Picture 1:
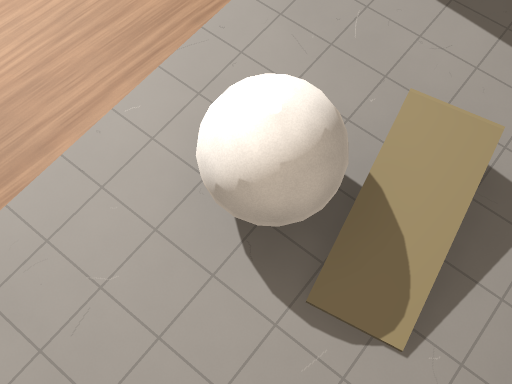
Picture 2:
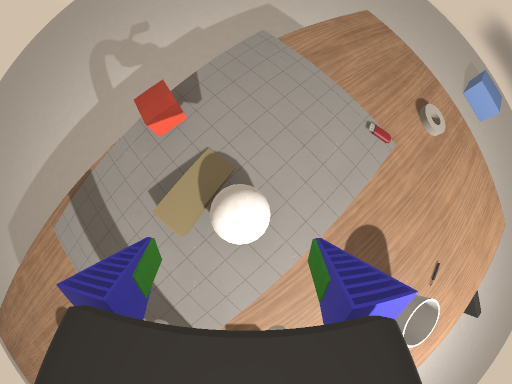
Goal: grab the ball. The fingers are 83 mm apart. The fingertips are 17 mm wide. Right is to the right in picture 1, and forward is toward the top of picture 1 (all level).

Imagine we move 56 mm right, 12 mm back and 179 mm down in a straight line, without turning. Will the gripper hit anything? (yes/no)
yes
